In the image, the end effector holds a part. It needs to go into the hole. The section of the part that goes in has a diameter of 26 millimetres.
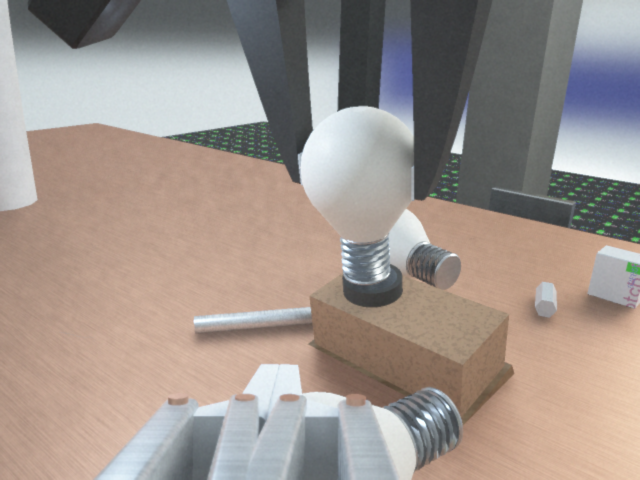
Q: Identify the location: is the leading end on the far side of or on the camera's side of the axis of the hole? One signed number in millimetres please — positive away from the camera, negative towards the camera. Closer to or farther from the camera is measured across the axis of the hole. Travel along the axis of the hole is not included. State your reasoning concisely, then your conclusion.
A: Leading end at [366, 273], hole at [372, 276]
Gap along the axis ≈ 5.8 mm
Pushed straight in, it lands at [366, 282]
Its miss has a component of 5.6 px towards the camera
Scale that way ≈ 0.99 px/mm
Offset = 5.6 / 0.99 = 5.7 mm
Answer: -5.7
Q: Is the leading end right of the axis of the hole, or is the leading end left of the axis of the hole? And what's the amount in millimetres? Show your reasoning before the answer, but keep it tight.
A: Leading end at [366, 273], hole at [372, 276]
Gap along the axis ≈ 5.8 mm
Pushed straight in, it lands at [366, 282]
Its miss has a component of 5.5 px left
Scale that way ≈ 1.84 px/mm
Offset = 5.5 / 1.84 = 3.0 mm
Answer: 3.0 mm left
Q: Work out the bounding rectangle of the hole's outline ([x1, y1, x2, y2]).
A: [347, 263, 397, 290]
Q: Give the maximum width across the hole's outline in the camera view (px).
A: 49
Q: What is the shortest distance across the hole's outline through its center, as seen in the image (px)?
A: 27
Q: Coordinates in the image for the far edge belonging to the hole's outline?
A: [371, 263]
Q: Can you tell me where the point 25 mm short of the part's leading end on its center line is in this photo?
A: [364, 232]
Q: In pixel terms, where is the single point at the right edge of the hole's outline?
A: [397, 275]
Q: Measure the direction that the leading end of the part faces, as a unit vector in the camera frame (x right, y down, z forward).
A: [0.09, 0.88, 0.47]
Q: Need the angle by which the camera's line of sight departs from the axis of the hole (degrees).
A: 58
